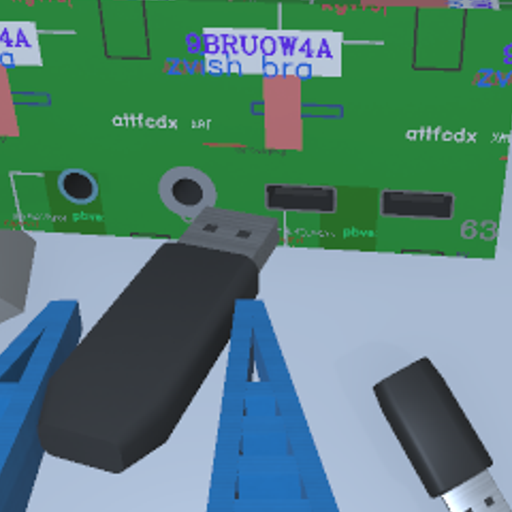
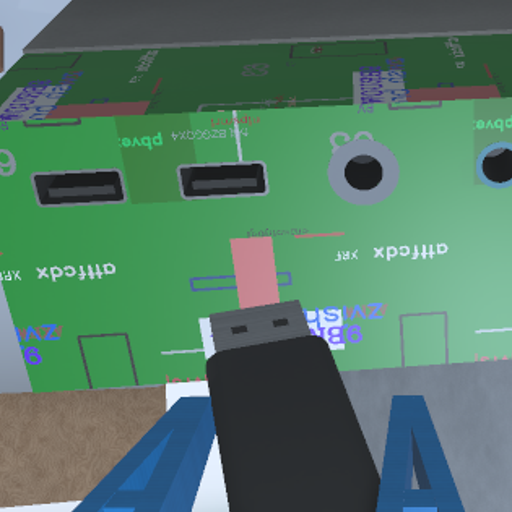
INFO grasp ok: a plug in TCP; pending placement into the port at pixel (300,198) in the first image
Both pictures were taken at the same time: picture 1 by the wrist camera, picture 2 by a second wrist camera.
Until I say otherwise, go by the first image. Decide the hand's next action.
Swing the plug's tail end 11 degrees right and 4 degrees to the near side, pivoting on its tip. Shift the plug 8.1 mm right and 8.1 mm to the far side. Then slide it straight in.

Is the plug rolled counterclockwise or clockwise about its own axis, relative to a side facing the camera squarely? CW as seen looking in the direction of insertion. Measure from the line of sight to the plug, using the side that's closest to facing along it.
Counterclockwise

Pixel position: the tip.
(242, 223)

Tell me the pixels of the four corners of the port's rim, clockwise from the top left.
(266, 185), (334, 188), (333, 211), (267, 207)

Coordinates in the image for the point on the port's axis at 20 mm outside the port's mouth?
(285, 260)

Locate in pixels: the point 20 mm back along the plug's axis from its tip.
(186, 301)

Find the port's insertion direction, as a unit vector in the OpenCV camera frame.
[0.13, -0.52, 0.84]

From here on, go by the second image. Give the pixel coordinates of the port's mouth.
(223, 180)

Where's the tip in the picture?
(256, 320)

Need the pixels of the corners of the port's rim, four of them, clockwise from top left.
(179, 167), (262, 163), (266, 192), (184, 196)

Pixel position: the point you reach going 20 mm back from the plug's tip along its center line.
(278, 401)

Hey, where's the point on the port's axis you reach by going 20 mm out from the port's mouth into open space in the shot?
(207, 239)

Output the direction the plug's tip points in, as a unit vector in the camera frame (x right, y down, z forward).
[-0.31, -0.46, 0.83]

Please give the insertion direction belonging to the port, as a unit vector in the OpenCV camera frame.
[-0.11, -0.50, 0.86]

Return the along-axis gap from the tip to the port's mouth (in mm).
25.3 mm

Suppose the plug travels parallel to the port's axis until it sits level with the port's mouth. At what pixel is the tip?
(268, 236)

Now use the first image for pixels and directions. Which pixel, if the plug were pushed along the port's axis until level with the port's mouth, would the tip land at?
(268, 148)
